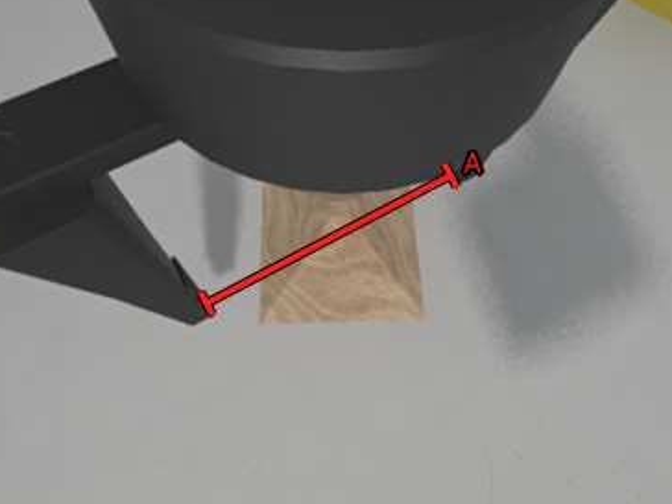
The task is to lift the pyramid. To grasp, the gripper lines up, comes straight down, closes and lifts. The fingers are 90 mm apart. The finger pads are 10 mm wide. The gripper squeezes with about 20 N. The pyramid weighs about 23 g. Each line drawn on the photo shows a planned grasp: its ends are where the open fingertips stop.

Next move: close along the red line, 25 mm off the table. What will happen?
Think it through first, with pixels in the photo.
Open fingertips: [206, 303] and [450, 175]
Way in: clear.
The fingers overlap it by 6 mm from their tips.
They meet a corner or a slope.
That's too steep for friction to hold.
Answer: It slips out of the fingers as they lift.
